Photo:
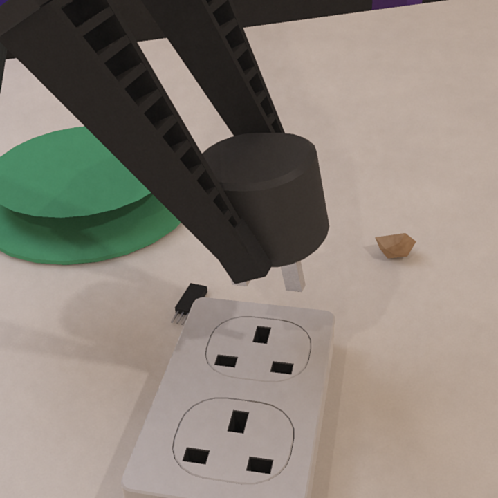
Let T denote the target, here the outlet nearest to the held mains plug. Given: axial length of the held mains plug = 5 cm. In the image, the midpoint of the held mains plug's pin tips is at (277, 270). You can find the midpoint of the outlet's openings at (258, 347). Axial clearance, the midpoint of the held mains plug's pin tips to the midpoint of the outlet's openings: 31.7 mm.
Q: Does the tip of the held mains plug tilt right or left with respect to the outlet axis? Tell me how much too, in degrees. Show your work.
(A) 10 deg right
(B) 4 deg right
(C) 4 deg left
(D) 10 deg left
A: Tip at (277, 270)
30 mm back along its center line: (262, 204)
If it were straight, that would be at (276, 203)
The difference has a component of 14.6 px left
At about 2.8 px/mm, that's 14.6 / 2.8 = 5.2 mm
Its back end leans asin(5.2 / 30) = 10° that way, so its tip points right
Final answer: A
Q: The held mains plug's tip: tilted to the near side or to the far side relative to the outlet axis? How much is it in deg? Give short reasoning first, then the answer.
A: If it were straight, the held mains plug would be seen about 53° from end-on
It's seen about 54° from end-on
Its back end leans 54 - 53 = 1° to the far side, so its tip points to the near side
Final answer: 1 deg to the near side
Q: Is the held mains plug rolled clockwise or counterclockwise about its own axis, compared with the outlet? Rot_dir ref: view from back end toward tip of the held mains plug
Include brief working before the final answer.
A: Across its tip, its midline runs from (244, 267) to (312, 273)
Matched to the outlet, that would run from (241, 271) to (314, 268)
So it's rolled about 11° clockwise
Final answer: clockwise
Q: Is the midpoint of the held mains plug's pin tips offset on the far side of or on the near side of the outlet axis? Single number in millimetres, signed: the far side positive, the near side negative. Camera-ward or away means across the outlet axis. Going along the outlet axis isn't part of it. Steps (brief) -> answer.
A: Tip at (277, 270), outlet at (258, 347)
Gap along the axis ≈ 31.7 mm
Pushed straight in, it lands at (277, 332)
Its miss has a component of 15.0 px to the far side
Scale that way ≈ 1.71 px/mm
Offset = 15.0 / 1.71 = 8.8 mm
Final answer: 8.8
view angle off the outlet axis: 46 deg
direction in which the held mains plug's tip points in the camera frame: [0.20, 0.80, 0.56]
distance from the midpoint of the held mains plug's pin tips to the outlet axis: 11.8 mm
